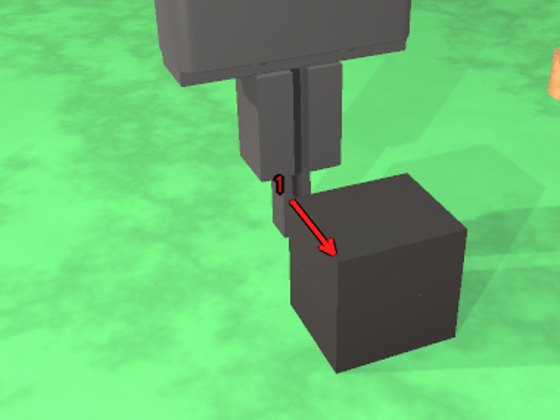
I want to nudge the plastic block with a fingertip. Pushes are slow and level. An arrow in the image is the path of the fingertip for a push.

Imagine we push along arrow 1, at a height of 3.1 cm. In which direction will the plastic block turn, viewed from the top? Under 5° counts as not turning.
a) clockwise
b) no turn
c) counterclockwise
c
